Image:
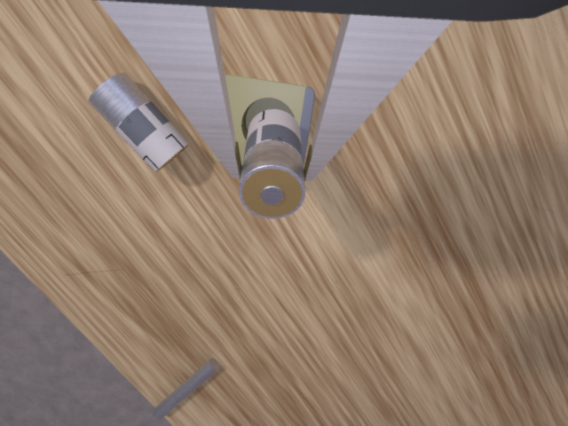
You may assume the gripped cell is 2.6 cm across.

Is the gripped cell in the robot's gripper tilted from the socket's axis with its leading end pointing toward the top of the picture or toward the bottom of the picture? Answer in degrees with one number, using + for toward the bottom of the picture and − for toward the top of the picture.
-21

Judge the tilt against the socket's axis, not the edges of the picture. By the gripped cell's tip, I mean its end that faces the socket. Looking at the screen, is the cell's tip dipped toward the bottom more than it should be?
No

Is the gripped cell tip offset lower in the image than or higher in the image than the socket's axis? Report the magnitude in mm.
Lower, 2.8 mm

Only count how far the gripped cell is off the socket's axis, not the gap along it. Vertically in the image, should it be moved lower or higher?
Higher
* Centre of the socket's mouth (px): (268, 126)
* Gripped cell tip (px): (274, 133)
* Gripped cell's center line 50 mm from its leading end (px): (272, 194)
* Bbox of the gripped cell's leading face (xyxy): [248, 108, 300, 156]
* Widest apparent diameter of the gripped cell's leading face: 52 px
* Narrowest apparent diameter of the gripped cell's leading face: 47 px
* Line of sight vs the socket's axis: 6°
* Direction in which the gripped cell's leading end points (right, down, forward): [0.00, -0.64, 0.76]
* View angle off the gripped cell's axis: 27°

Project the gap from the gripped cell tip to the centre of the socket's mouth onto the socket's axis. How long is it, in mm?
Can't tell exactly when looking along the axis: roughly 0 to 14 mm. A side view would help.
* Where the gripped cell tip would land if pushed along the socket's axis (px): (274, 131)
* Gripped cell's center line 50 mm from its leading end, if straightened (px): (272, 150)
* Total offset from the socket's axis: 4.2 mm
